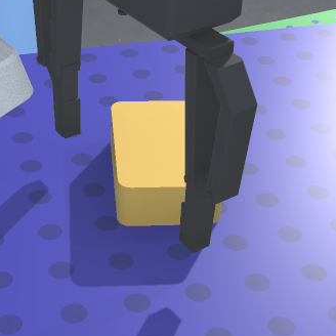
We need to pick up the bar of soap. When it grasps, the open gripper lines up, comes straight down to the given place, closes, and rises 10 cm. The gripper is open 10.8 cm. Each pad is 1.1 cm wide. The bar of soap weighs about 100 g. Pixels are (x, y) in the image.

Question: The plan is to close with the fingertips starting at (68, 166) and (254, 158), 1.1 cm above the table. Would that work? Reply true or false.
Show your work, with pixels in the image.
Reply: Way in: clear.
The fingers overlap it by 1.4 cm from their tips.
Width at the pads: 5.6 cm
Once gripped, the pads press on it head-on.
Weight: about 100 g
Center of mass: (163, 159), 0.1 cm horizontally from the middle of where it's gripped
The pads can hold that.
Answer: true
